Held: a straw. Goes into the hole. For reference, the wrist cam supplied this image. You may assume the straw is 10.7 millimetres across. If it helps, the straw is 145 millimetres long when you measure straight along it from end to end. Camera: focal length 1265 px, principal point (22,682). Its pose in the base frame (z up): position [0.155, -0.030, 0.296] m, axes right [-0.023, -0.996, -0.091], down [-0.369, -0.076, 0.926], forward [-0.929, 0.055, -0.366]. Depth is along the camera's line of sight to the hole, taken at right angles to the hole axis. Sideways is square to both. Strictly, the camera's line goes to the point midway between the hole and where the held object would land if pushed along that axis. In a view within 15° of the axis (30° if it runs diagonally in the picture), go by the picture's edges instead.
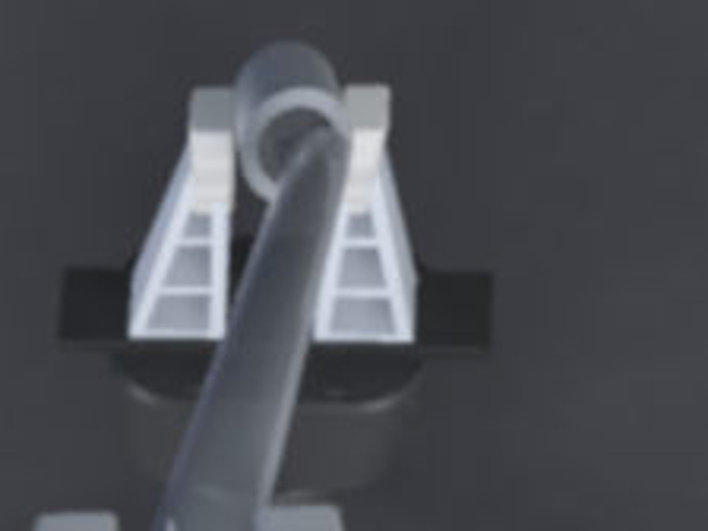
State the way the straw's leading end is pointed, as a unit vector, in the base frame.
[-0.46, -0.18, -0.87]
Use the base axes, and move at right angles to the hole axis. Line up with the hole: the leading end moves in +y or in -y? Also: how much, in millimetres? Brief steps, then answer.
Move right ≈ -3.2 mm, along [0.36, -0.91, -0.21]
Move away from the camera ≈ -2.1 mm, along [-0.79, -0.42, 0.45]
y: -3.2 × -0.91 + -2.1 × -0.42 = 3.8 mm
=> +y, 3.8 mm
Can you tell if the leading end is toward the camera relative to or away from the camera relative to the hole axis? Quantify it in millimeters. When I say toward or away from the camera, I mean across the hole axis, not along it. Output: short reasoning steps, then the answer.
Leading end at (320,159), hole at (296,148)
Gap along the axis ≈ 3.9 mm
Pushed straight in, it lands at (318,152)
Its miss has a component of 12.1 px away from the camera
Scale that way ≈ 5.76 px/mm
Offset = 12.1 / 5.76 = 2.1 mm
=> Away, 2.1 mm
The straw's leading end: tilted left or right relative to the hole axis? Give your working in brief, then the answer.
Leading end at (320,159)
50 mm back along its center line: (286,269)
If it were straight, that would be at (352,267)
The difference has a component of 63.8 px left
At about 7.39 px/mm, that's 63.8 / 7.39 = 8.6 mm
Its back end leans asin(8.6 / 50) = 10° that way, so its leading end points right
=> Right
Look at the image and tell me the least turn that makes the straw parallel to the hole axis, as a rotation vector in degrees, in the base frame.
[9, 1, -5]
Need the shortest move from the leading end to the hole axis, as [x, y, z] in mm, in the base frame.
[0.5, 3.8, -0.3]
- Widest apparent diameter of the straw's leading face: 66 px
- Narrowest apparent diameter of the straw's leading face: 61 px
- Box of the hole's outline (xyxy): [256, 106, 337, 188]
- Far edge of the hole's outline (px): (307,185)
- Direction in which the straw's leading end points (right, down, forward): [0.27, -0.62, 0.74]
